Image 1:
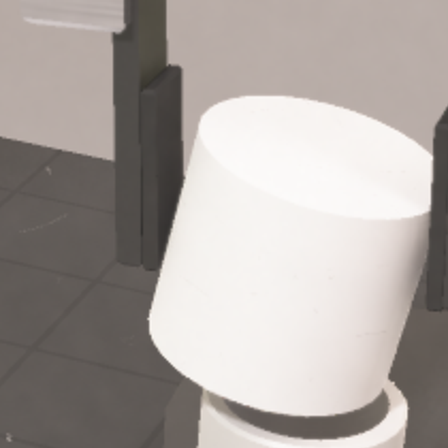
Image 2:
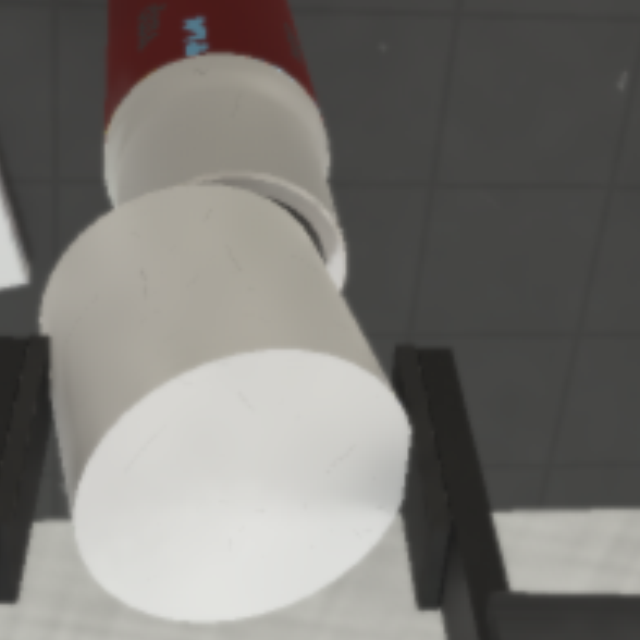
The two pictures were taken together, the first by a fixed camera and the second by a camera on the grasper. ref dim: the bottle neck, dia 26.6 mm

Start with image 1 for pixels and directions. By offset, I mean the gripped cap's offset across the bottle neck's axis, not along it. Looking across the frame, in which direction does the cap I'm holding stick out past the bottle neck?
To the left.
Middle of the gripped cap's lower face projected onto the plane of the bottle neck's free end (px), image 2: (182, 276)
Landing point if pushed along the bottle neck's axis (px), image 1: (263, 387)
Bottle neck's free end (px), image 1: (305, 396)
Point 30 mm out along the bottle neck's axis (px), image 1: (328, 184)
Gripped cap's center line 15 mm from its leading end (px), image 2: (215, 396)
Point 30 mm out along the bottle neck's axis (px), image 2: (256, 463)
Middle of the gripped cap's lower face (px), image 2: (184, 307)
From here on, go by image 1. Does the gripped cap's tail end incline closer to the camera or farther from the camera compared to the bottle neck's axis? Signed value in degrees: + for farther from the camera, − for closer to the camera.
-2
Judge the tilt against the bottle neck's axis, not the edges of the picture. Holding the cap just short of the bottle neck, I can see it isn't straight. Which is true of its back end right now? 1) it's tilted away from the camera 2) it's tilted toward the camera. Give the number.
2
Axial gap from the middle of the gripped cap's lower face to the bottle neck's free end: 6 mm
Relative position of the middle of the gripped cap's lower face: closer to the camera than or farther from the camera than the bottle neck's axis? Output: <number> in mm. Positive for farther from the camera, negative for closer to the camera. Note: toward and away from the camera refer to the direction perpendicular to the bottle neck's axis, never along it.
1
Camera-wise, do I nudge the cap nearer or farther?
nearer
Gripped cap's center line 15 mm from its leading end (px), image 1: (296, 247)
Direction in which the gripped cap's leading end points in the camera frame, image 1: [-0.22, 0.86, 0.47]
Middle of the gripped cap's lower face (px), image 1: (267, 347)
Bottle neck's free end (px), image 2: (231, 274)
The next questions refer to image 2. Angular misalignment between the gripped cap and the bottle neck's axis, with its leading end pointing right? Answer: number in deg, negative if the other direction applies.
-9
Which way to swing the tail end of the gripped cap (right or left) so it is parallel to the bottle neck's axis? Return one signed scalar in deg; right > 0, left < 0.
-9
